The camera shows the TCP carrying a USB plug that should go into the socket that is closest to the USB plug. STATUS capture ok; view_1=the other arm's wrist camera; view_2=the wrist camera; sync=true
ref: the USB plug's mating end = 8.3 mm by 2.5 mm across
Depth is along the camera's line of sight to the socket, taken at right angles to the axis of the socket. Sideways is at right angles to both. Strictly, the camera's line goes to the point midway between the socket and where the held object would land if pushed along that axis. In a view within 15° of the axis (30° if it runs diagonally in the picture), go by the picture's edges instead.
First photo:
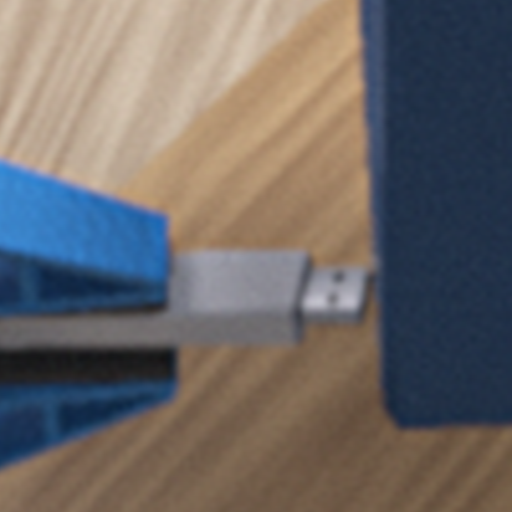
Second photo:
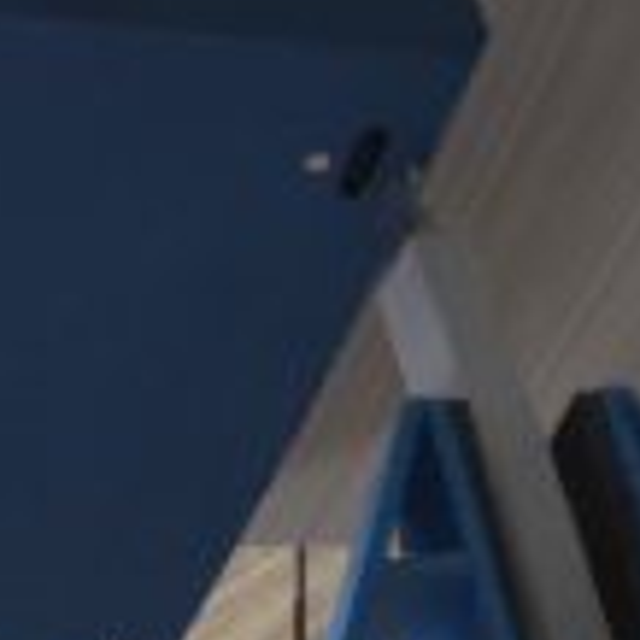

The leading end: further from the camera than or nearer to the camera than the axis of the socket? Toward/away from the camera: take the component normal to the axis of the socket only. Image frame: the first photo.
further
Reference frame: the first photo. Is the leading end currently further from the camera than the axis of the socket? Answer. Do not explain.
yes
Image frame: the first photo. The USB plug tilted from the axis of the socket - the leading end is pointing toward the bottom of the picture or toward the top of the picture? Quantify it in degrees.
down, 1.0°
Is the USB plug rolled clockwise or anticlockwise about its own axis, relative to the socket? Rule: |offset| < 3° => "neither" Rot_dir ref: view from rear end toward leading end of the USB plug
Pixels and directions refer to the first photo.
anticlockwise
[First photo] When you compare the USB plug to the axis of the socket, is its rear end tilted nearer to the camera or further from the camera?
further
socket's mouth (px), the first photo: [376, 290]
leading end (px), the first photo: [366, 295]
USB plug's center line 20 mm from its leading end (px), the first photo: [194, 298]
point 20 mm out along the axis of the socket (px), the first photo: [192, 296]
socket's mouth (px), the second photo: [363, 163]
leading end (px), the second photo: [395, 193]
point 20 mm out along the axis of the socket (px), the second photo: [413, 352]
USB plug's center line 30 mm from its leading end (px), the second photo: [508, 518]
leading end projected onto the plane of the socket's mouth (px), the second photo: [393, 185]
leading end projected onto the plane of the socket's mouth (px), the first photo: [375, 295]
